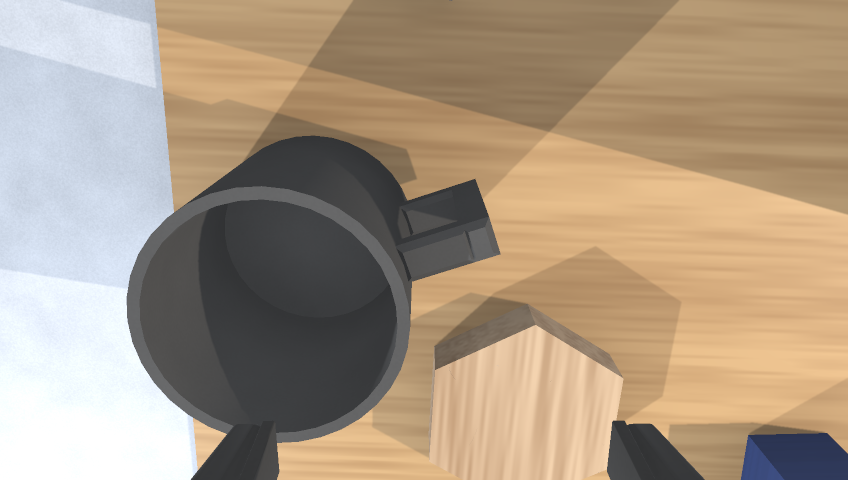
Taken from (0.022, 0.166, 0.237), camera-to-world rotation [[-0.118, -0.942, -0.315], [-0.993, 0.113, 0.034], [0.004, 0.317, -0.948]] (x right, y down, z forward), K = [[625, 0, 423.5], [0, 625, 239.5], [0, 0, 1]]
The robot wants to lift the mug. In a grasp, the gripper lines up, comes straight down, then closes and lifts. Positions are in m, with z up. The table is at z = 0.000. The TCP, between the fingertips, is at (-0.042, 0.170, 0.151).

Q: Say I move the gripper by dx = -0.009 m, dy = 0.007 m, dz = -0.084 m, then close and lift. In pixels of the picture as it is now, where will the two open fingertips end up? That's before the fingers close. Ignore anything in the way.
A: (320, 293) and (503, 293)

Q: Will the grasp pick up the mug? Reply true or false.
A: true

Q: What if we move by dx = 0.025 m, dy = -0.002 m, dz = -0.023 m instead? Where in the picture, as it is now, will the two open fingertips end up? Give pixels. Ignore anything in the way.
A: (289, 253) and (581, 253)
